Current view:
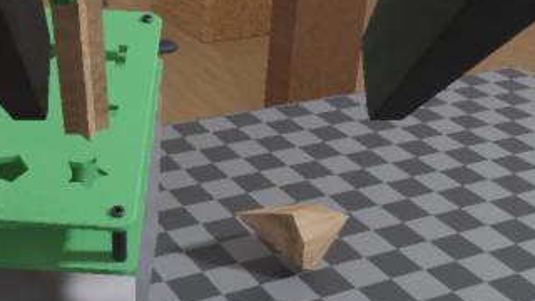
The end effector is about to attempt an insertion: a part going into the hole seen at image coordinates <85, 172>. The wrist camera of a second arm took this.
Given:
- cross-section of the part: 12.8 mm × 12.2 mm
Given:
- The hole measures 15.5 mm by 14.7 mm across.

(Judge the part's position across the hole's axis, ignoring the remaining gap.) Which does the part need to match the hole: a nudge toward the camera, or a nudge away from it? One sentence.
It needs a nudge away from the camera.

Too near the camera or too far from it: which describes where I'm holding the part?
Too near the camera.

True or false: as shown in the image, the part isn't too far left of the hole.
True
